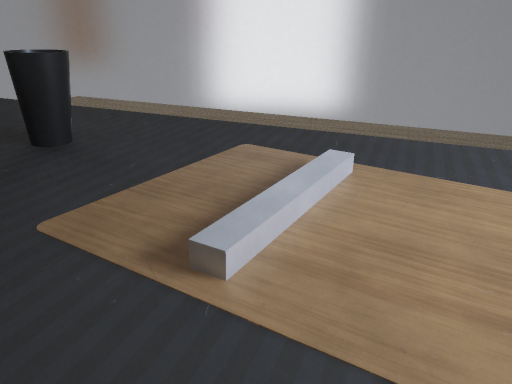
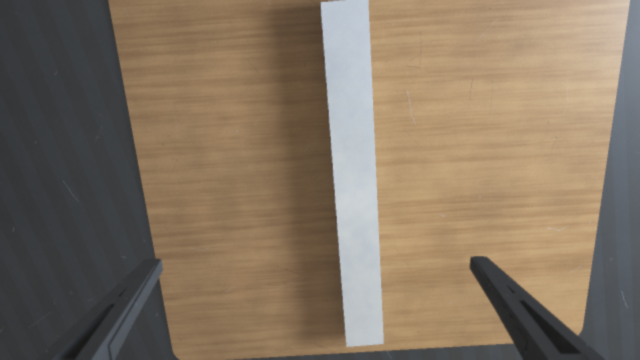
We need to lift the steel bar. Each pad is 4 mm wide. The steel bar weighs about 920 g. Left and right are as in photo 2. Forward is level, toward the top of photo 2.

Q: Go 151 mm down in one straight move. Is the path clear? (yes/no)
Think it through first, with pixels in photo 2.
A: Path of the gripper's tip: [316, 263] to [313, 138]
Height above the table: 176 mm to 25 mm
Nothing is in the way.
Answer: yes
